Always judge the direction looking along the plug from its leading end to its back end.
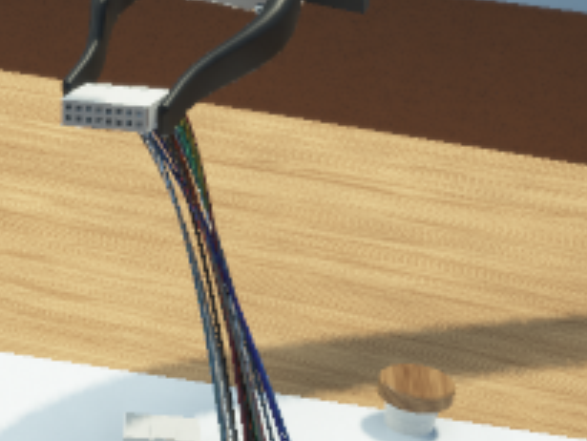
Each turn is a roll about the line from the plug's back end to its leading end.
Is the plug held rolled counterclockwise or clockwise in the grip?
counterclockwise
